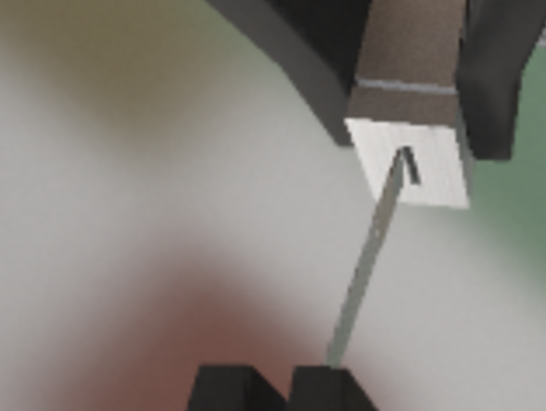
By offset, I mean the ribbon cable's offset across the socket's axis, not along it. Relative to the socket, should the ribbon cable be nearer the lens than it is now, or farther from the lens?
Farther
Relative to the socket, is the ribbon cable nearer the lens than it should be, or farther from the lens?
Nearer
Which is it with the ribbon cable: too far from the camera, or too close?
Too close to the camera, 6 mm.
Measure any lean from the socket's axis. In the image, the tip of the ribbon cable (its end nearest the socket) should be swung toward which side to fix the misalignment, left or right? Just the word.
left
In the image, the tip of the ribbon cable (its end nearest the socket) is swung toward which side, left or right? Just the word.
right
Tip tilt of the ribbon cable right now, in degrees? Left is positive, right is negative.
-7°
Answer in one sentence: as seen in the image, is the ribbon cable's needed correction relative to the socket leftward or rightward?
Its needed correction is rightward.
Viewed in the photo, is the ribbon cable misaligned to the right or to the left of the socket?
Left
